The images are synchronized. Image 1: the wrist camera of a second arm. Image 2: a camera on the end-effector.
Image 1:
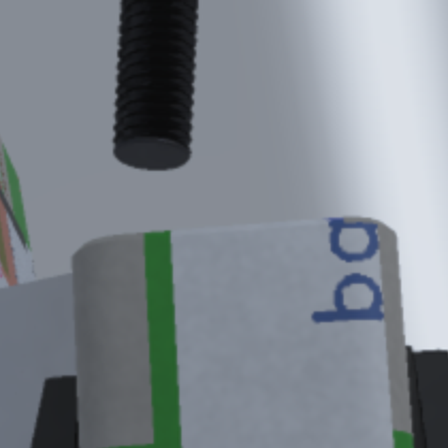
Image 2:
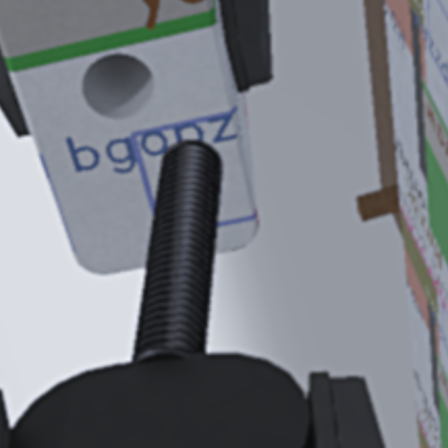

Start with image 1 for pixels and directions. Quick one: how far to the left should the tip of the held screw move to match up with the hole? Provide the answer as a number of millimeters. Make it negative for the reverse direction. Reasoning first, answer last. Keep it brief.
Tip at (151, 157), hole at (245, 290)
Gap along the axis ≈ 11.6 mm
Pushed straight in, it lands at (159, 308)
Its miss has a component of 86.5 px to the left
Scale that way ≈ 13.93 px/mm
Offset = 86.5 / 13.93 = 6.2 mm
Answer: -6.2
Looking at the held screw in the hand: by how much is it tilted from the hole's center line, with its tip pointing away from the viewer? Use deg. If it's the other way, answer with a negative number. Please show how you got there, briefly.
Tip at (151, 157)
10 mm back along its center line: (158, 28)
If it were straight, that would be at (145, 29)
The difference has a component of 1.3 px toward the viewer
At about 6.66 px/mm, that's 1.3 / 6.66 = 0.2 mm
Its tail end leans asin(0.2 / 10) = 1° that way, so its tip points away from the viewer
Answer: +1
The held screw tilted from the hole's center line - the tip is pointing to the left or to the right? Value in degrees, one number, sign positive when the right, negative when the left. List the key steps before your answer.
Tip at (151, 157)
10 mm back along its center line: (158, 28)
If it were straight, that would be at (145, 29)
The difference has a component of 13.2 px to the right
At about 13.33 px/mm, that's 13.2 / 13.33 = 1.0 mm
Its tail end leans asin(1.0 / 10) = 6° that way, so its tip points to the left
Answer: -6
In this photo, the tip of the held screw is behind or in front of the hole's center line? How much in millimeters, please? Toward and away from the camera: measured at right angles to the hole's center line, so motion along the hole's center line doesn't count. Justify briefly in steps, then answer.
Image 1: tip at (151, 157), hole at (245, 290)
Image 2: tip at (192, 164), hole at (118, 86)
Let g be the gap along the axis, d the offset away from image 1's camera, and s the offset to the right in image 1
s ≈ -6.2 mm
In image 1 it looks 10.2 mm out along the axis: 0.96 g - 0.3 d - 0.01 s = 10.2
In image 2 it looks 6.8 mm out along the axis: 0.51 g + 0.82 d + 0.27 s = 6.8
Solving: g = 11.5 mm, d = 3.2 mm
Answer: Behind, 3.2 mm
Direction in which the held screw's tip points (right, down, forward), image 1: [-0.05, 0.99, -0.11]
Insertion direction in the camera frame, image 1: [0.05, 0.99, -0.13]
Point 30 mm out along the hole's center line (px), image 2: (115, 283)
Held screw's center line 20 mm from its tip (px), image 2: (174, 307)
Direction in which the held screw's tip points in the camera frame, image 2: [0.12, -0.74, 0.66]
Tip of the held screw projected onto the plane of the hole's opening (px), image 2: (188, 96)
